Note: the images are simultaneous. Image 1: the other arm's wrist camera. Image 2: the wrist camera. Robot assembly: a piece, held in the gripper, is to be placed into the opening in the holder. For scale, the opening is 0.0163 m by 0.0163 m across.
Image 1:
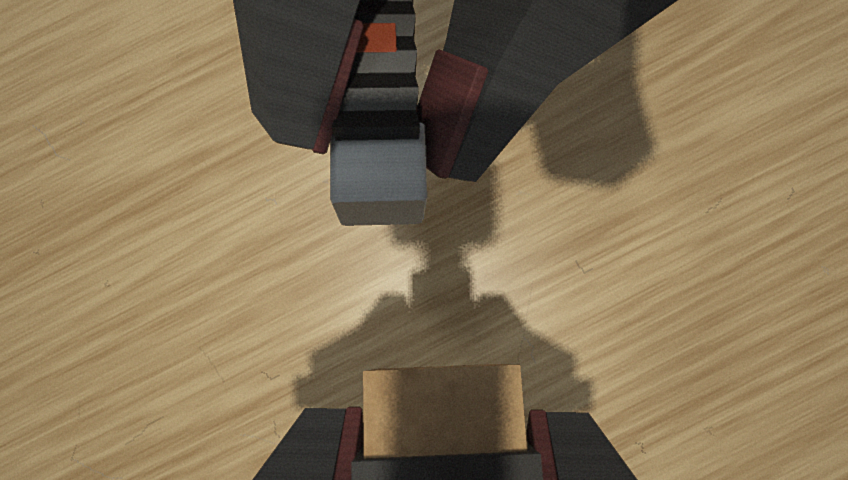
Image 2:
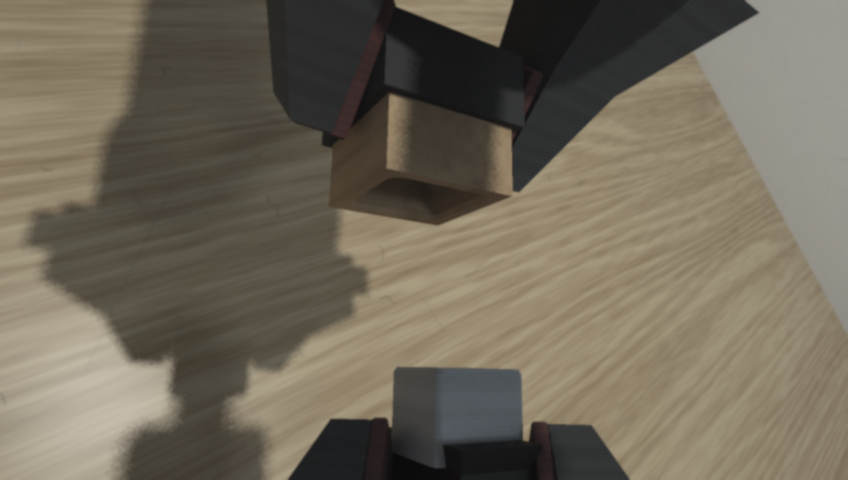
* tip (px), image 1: (380, 214)
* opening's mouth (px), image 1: (439, 367)
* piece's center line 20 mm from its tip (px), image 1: (378, 108)
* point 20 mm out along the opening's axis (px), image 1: (433, 244)
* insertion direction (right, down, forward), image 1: [0.04, 0.97, -0.22]
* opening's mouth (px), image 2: (416, 201)
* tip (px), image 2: (455, 368)
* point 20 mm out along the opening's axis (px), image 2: (413, 326)
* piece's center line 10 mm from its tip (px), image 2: (455, 433)
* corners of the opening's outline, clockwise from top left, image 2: (350, 205), (395, 178), (487, 197), (433, 220)
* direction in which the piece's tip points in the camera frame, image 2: [0.02, -0.97, 0.23]
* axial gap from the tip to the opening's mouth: 26.1 mm
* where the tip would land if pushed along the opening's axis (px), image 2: (456, 212)
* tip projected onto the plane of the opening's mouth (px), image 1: (383, 369)
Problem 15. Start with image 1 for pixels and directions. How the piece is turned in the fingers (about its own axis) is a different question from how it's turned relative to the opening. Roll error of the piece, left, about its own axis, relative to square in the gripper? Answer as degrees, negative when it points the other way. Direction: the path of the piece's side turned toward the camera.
32
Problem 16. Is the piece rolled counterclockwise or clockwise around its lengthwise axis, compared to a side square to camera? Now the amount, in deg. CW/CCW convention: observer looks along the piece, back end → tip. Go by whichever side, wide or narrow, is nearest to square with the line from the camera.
2° clockwise
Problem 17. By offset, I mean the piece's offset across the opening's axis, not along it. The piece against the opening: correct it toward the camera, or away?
toward the camera
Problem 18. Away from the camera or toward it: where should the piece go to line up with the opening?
Toward it
